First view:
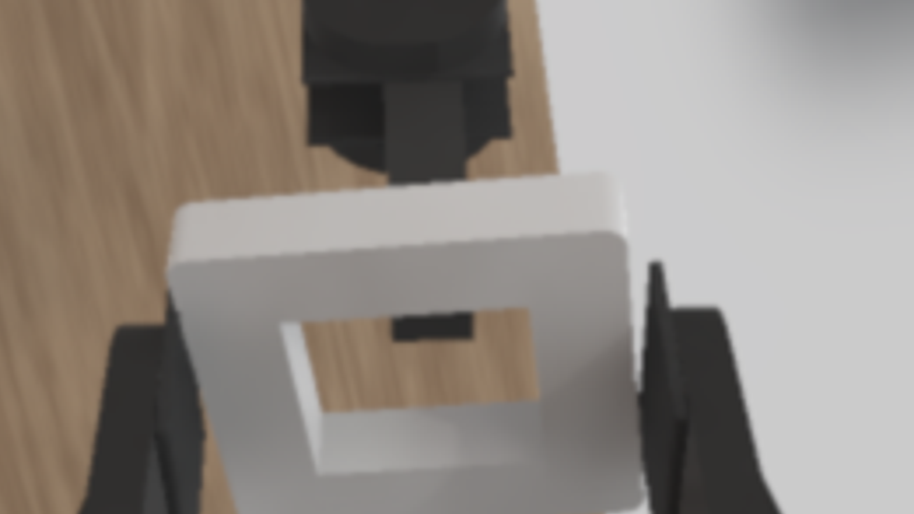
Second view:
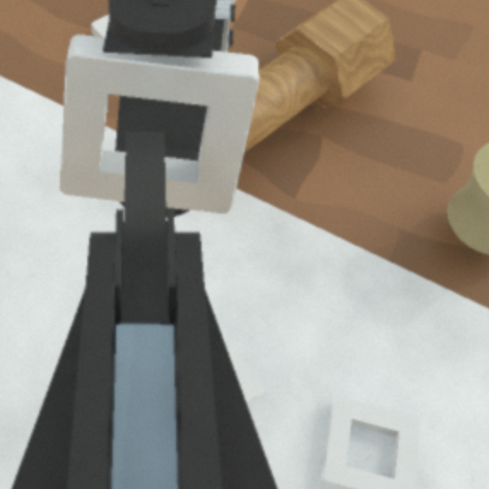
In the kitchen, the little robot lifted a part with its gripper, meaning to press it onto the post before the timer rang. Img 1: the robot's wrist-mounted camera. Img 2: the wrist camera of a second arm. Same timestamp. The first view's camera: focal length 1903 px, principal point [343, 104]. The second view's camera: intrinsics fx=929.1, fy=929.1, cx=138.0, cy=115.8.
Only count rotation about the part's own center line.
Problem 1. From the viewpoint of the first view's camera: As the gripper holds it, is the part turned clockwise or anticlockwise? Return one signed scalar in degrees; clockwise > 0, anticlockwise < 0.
-5
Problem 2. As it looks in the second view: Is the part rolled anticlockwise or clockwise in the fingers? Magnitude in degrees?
clockwise, 5°
